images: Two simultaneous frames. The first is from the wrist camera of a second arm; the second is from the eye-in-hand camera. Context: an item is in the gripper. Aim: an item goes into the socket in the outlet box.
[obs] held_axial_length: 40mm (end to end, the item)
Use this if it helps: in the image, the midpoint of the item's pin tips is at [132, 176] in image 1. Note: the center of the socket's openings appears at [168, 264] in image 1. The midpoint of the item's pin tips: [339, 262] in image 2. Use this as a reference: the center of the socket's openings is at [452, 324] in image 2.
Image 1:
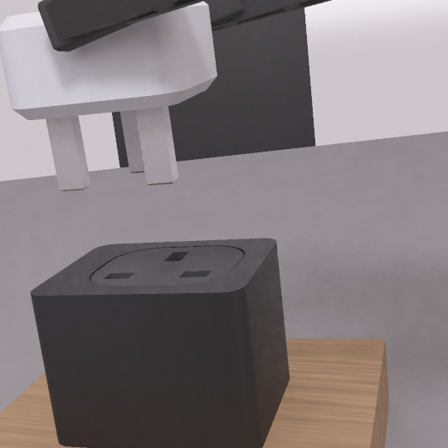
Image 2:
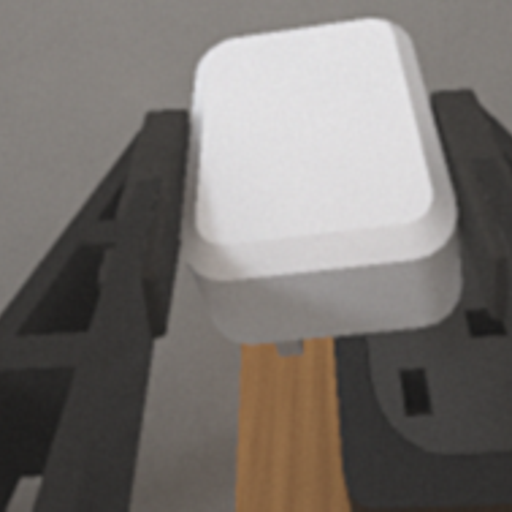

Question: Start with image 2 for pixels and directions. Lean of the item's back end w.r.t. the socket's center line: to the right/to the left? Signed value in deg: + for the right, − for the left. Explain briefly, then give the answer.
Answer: Lower end at [339, 262]
30 mm back along its center line: [315, 158]
If it were straight, that would be at [323, 157]
The difference has a component of 8.0 px to the left
At about 6.25 px/mm, that's 8.0 / 6.25 = 1.3 mm
Its back end leans asin(1.3 / 30) = 2° that way, so its lower end points to the right
So: -2

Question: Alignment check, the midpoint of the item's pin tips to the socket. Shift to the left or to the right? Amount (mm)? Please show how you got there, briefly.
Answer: Lower end at [339, 262], socket at [452, 324]
Gap along the axis ≈ 29.0 mm
Pushed straight in, it lands at [352, 340]
Its miss has a component of 101.9 px to the left
Scale that way ≈ 4.99 px/mm
Offset = 101.9 / 4.99 = 20.4 mm
So: Right, 20.4 mm

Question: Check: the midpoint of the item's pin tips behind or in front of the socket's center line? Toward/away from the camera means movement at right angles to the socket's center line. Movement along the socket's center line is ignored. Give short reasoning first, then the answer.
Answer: Image 2: lower end at [339, 262], socket at [452, 324]
Image 1: lower end at [132, 176], socket at [168, 264]
Let g be the gap along the axis, d the offset away from image 2's camera, and s the offset to the right in image 2
s ≈ -20.4 mm
In image 2 it looks 6.2 mm out along the axis: 0.42 g + 0.9 d + 0.13 s = 6.2
In image 1 it looks 22.4 mm out along the axis: 0.96 g + 0.12 d + 0.25 s = 22.4
Solving: g = 29.1 mm, d = -3.8 mm
So: In front

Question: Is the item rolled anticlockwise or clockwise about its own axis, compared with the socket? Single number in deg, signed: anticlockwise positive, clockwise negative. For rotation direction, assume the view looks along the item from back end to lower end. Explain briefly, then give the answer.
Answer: Across its lower end, its midline runs from [277, 269] to [403, 254]
Matched to the socket, that would run from [277, 267] to [403, 256]
So it's rolled about 1° anticlockwise
So: 1
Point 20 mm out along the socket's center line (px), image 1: [158, 194]
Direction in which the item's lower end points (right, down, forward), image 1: [0.13, 0.95, 0.29]
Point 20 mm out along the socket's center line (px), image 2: [452, 270]
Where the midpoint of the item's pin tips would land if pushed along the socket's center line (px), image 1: [148, 288]

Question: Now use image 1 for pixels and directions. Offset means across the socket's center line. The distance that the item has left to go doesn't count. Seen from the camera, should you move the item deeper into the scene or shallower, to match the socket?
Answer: Deeper

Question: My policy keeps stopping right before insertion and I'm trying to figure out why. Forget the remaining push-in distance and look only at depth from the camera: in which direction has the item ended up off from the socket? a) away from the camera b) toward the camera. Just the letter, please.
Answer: b
